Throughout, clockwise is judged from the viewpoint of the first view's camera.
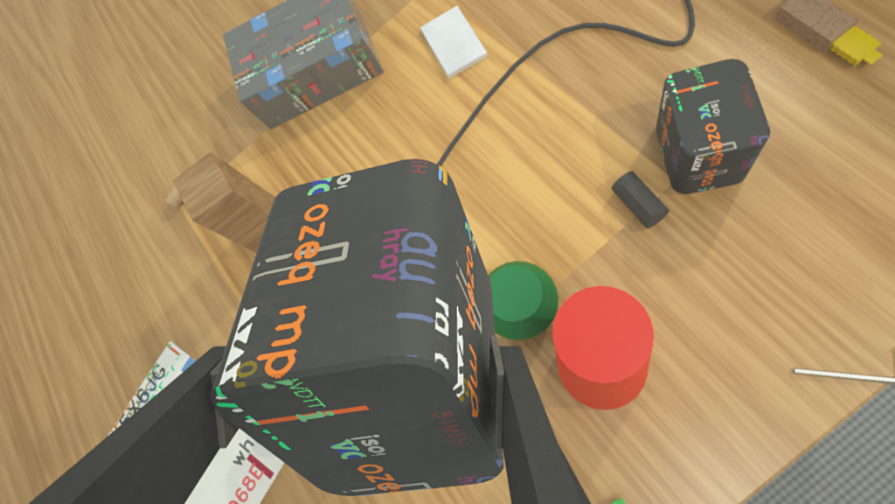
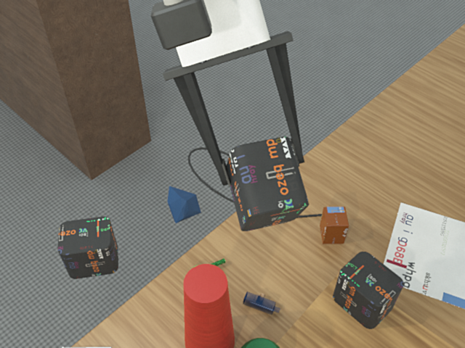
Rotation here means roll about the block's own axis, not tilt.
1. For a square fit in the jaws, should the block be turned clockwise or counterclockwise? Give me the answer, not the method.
clockwise
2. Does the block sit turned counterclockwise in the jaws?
yes
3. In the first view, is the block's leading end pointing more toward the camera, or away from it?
away
